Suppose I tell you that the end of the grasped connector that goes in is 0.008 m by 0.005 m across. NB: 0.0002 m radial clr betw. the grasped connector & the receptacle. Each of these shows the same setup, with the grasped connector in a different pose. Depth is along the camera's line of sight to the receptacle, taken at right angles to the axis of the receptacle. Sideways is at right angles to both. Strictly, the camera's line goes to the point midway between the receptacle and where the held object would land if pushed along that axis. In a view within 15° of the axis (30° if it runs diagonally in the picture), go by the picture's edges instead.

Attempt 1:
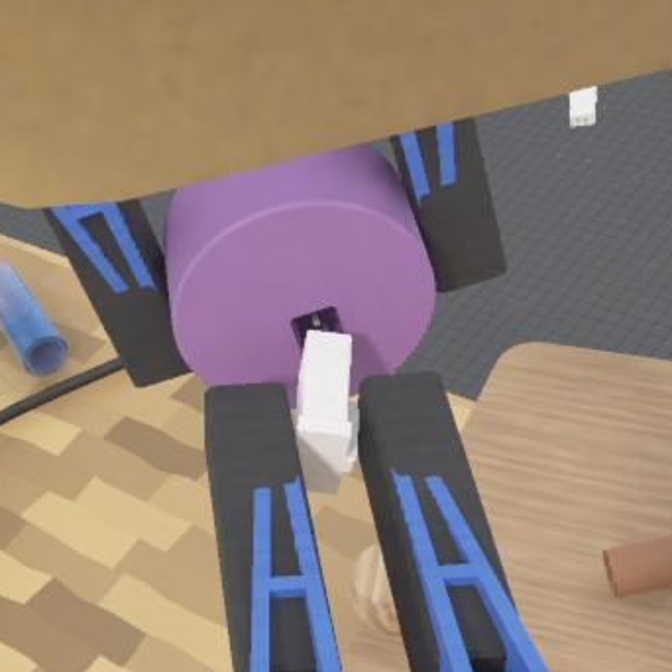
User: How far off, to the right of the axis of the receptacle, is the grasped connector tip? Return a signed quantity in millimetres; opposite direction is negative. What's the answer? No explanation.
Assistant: 0
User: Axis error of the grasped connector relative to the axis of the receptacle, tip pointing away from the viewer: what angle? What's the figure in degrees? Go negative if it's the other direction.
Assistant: -1
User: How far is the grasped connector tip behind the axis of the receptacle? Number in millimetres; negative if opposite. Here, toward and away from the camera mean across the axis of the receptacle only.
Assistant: 0

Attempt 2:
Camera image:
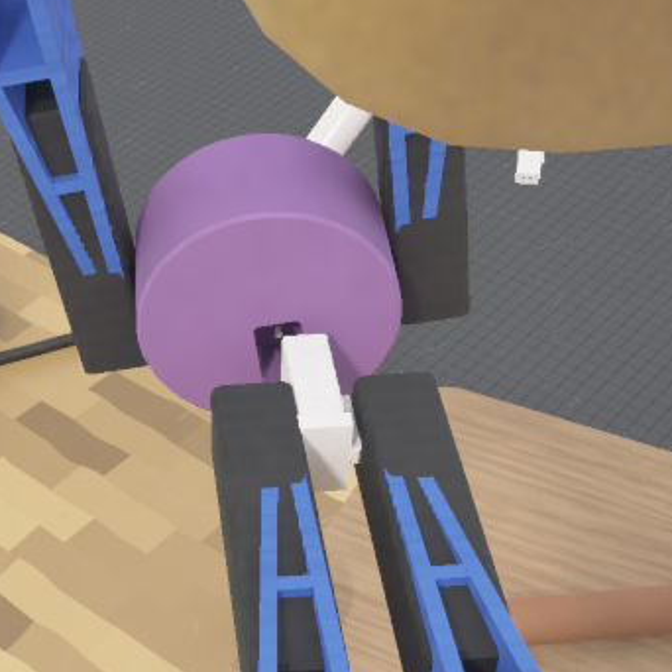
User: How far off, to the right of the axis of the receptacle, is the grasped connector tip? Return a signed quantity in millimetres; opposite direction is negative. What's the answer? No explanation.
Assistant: 2
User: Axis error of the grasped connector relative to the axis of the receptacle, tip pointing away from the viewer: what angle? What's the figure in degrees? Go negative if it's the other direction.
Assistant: 0

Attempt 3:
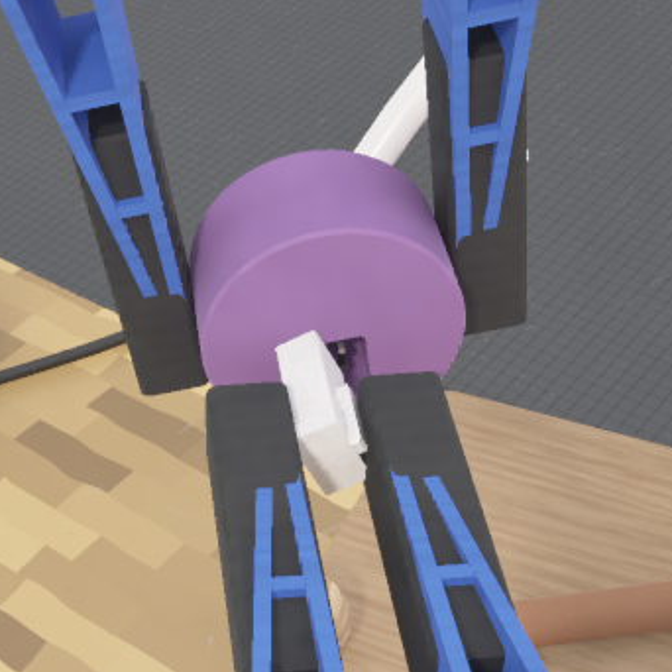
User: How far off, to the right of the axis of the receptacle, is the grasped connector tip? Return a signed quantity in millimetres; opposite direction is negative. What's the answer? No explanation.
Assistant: -4
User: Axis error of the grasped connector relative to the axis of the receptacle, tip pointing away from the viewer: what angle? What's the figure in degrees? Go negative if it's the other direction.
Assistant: 0
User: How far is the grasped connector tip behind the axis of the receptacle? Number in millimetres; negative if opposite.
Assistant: -3

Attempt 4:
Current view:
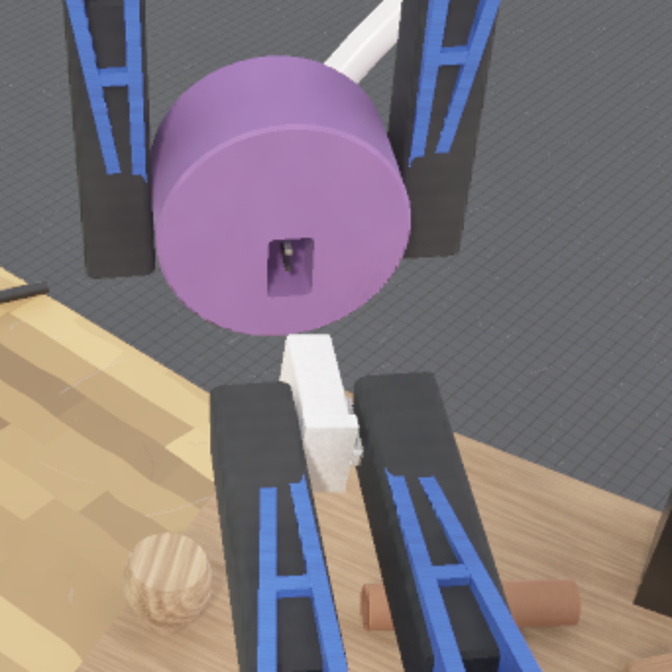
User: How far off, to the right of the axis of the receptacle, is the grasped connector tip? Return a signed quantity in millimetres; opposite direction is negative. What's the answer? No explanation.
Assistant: -1
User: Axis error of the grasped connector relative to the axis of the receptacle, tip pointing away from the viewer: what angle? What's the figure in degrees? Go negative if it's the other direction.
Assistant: 0
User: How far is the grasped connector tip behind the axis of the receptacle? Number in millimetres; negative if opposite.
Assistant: 3

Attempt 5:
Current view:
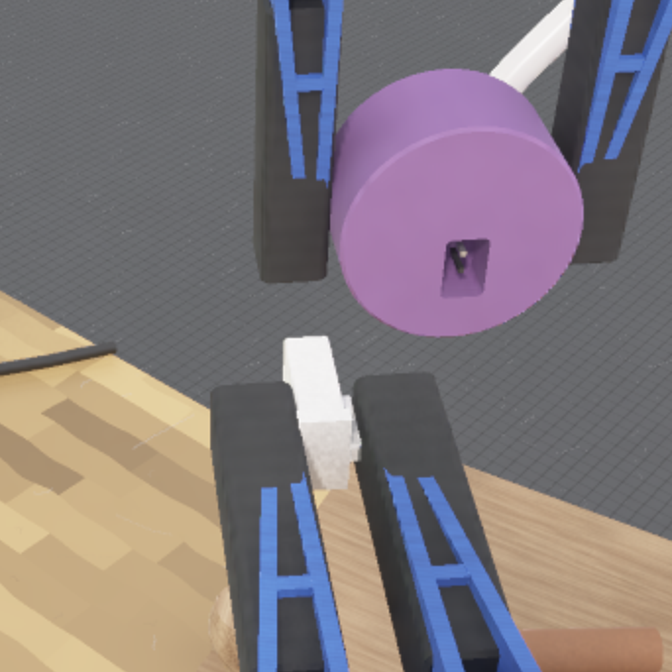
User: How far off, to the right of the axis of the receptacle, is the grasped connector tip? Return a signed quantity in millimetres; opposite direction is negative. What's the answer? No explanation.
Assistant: -21

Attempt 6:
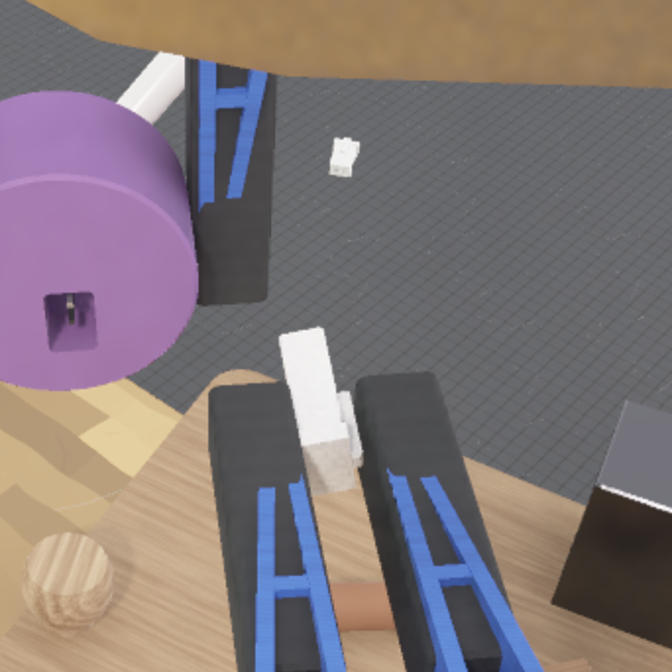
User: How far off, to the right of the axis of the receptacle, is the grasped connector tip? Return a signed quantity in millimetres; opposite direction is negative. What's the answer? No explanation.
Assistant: 25
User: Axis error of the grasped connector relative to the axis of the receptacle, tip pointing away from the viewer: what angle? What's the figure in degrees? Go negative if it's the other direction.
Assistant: -7
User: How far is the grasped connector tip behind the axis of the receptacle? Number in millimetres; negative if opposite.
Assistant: 8

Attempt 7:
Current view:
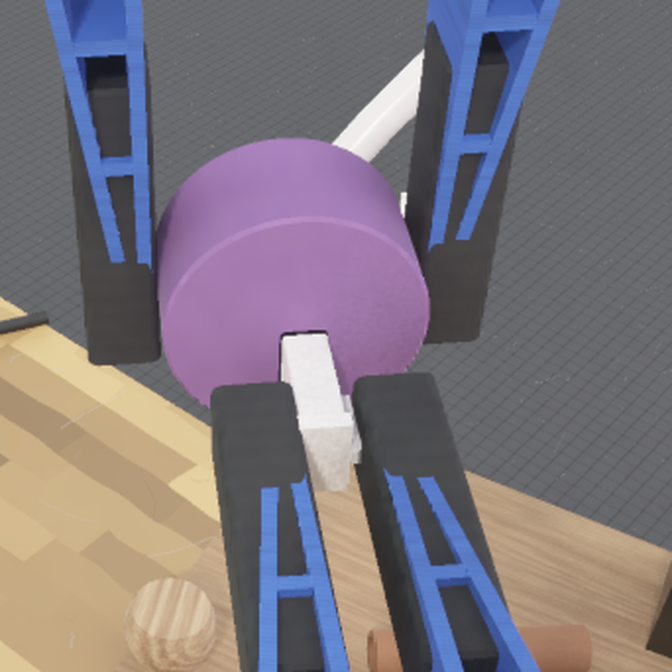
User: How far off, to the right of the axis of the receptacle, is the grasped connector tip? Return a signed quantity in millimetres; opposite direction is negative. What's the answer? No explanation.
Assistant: 0
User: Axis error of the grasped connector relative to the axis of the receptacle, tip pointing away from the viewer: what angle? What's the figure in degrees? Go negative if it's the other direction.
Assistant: 0
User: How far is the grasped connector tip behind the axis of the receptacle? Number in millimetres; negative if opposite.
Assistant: 0

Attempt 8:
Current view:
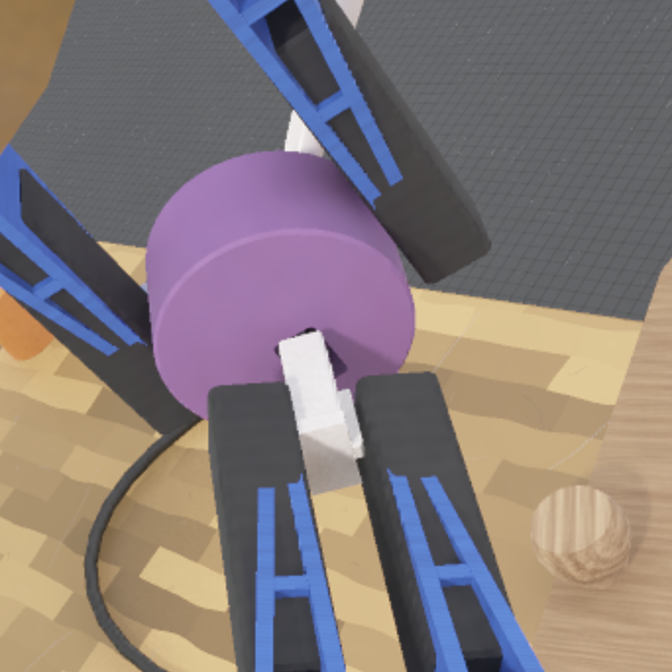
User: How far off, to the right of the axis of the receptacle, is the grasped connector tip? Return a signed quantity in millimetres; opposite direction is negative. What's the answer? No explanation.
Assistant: -1
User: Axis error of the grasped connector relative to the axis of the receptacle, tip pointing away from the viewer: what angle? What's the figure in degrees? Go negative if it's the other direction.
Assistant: 0
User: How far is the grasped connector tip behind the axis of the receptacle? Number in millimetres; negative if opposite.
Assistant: -1
